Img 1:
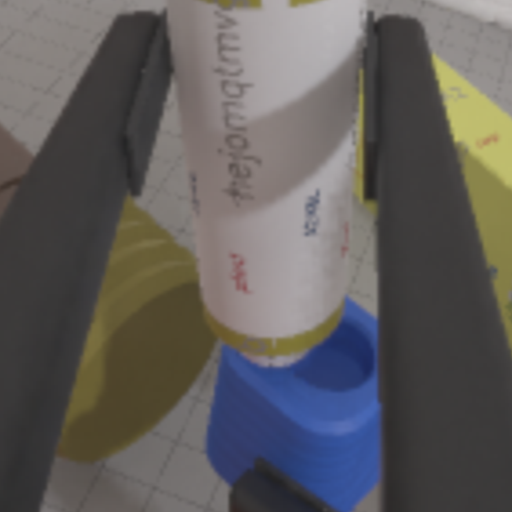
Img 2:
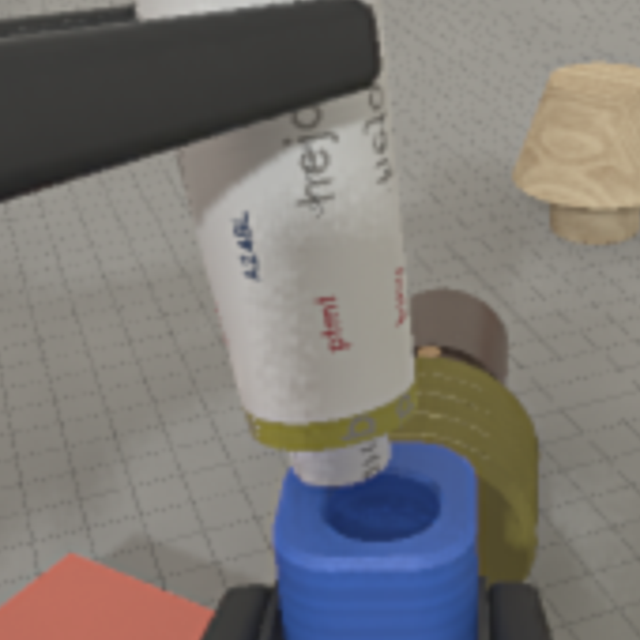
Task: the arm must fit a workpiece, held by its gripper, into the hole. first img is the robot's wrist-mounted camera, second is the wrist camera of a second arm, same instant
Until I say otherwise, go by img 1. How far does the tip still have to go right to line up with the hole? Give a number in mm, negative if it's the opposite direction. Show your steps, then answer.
Tip at (275, 335), hole at (330, 349)
Gap along the axis ≈ 1.1 mm
Pushed straight in, it lands at (274, 341)
Its miss has a component of 56.7 px left
Scale that way ≈ 6.9 px/mm
Offset = 56.7 / 6.9 = 8.2 mm
Answer: +8.2
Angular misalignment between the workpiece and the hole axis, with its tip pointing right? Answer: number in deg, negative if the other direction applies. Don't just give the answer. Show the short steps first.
Tip at (275, 335)
50 mm back along its center line: (268, 41)
If it were straight, that would be at (335, 47)
The difference has a component of 66.9 px left
At about 7.88 px/mm, that's 66.9 / 7.88 = 8.5 mm
Its tail end leans asin(8.5 / 50) = 10° that way, so its tip points right
Answer: +10
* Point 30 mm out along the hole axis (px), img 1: (368, 187)
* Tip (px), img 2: (342, 463)
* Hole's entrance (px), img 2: (382, 503)
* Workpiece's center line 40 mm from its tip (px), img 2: (283, 132)
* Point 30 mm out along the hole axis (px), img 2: (367, 268)
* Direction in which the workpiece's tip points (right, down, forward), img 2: [0.12, 0.91, 0.41]
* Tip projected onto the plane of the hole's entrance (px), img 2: (343, 471)
